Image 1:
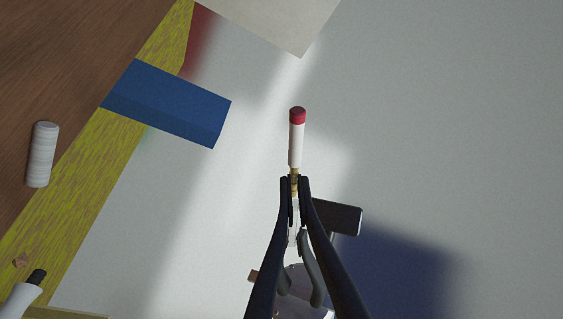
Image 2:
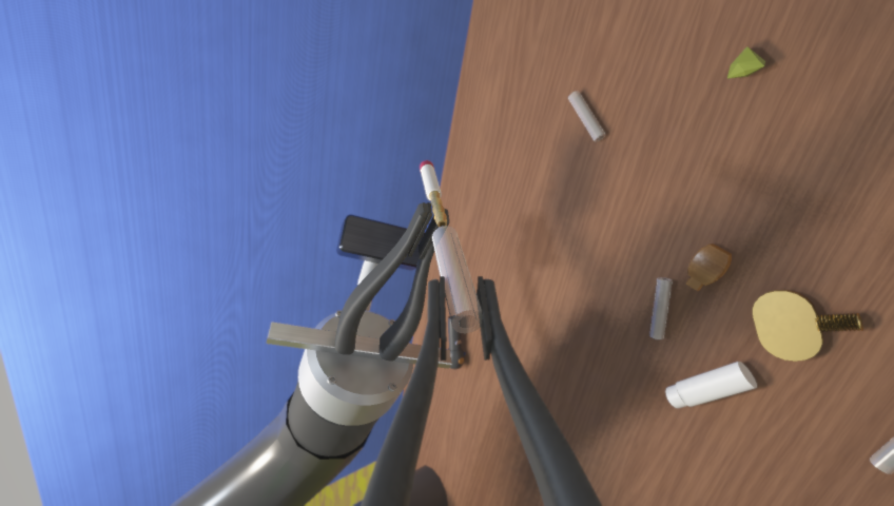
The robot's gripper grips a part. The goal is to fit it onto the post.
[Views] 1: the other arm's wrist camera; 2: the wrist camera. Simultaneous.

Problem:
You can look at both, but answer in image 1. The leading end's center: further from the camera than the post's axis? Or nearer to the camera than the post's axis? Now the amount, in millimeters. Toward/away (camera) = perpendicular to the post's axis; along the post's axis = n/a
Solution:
1.7 mm further
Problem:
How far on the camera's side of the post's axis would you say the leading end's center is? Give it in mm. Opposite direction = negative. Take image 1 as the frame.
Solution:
-1.7
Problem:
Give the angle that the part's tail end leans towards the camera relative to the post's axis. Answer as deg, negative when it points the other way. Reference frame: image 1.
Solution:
0.0
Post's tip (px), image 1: [292, 194]
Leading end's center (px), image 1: [294, 204]
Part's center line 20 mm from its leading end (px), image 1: [292, 222]
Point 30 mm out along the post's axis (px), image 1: [290, 223]
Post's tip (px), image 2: [442, 224]
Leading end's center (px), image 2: [444, 236]
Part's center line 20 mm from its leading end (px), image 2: [453, 269]
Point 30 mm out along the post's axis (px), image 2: [455, 271]
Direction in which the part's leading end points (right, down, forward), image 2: [-0.15, -0.59, 0.79]
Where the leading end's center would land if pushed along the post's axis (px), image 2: [440, 220]
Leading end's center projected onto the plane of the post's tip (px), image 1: [294, 192]
